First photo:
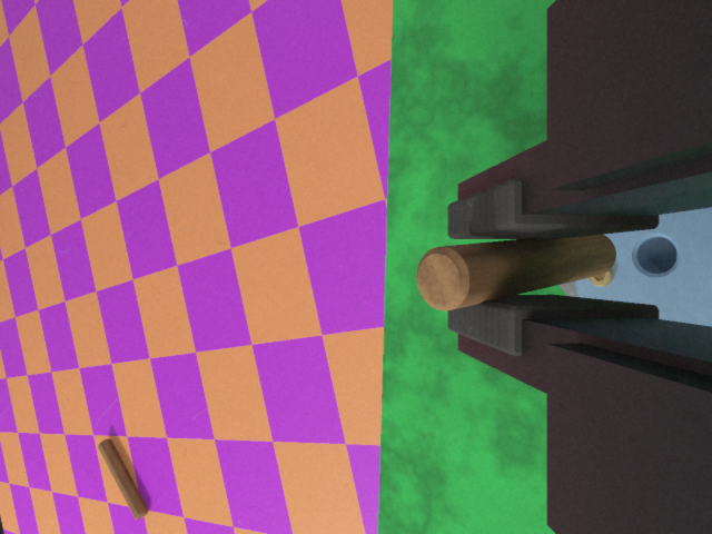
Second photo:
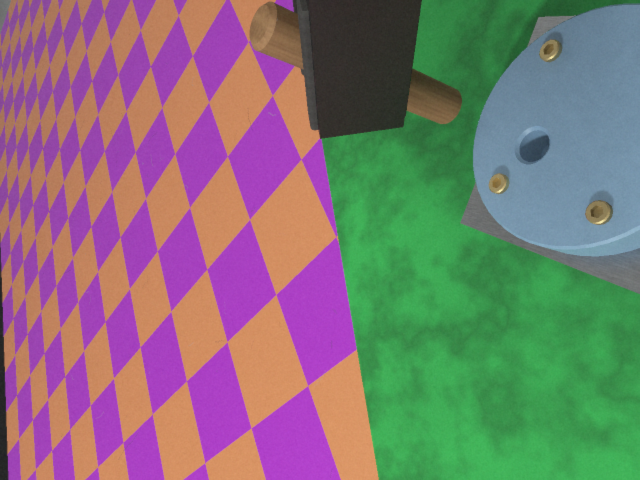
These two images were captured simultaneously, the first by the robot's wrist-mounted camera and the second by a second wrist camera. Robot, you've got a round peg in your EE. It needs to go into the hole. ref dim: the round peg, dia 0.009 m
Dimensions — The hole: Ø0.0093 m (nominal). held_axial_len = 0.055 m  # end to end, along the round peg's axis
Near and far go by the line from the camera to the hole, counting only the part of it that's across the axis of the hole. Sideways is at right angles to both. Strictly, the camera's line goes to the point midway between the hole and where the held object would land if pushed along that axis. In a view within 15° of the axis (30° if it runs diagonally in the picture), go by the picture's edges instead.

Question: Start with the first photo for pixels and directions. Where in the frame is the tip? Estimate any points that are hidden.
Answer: (595, 253)
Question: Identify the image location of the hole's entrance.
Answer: (655, 255)
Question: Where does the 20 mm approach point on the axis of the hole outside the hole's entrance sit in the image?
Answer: (626, 257)
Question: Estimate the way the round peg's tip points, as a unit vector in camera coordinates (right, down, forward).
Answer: [0.70, -0.08, 0.71]
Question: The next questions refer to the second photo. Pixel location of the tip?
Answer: (449, 107)
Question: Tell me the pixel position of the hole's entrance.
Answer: (532, 145)
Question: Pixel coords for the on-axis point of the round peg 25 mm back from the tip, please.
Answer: (376, 75)
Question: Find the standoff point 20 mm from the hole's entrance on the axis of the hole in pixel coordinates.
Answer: (489, 124)
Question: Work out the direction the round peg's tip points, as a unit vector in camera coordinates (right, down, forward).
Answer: [0.79, 0.12, 0.60]
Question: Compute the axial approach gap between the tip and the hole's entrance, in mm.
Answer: 34.7
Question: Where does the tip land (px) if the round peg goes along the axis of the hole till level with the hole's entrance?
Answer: (527, 144)
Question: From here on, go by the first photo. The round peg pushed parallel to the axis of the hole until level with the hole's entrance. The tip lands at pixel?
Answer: (650, 251)
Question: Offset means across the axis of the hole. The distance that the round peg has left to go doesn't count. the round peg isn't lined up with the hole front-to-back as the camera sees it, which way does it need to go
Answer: forward, toward the camera
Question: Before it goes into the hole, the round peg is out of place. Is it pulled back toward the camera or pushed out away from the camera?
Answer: Pushed out
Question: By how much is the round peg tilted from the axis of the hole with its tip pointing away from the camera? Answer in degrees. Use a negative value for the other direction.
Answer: 0
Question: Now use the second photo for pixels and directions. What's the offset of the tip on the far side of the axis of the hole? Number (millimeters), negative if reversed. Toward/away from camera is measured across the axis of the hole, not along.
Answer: 1.5
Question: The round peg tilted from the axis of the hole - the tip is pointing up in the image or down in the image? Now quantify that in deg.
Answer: 1° up
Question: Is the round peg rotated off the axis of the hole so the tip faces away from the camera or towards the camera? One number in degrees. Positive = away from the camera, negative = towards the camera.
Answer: 2
